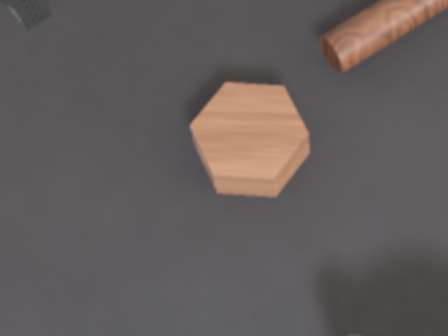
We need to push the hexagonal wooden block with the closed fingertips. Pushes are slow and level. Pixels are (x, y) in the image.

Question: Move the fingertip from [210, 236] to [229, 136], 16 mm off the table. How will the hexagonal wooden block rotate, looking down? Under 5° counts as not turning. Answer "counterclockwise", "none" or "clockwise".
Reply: clockwise
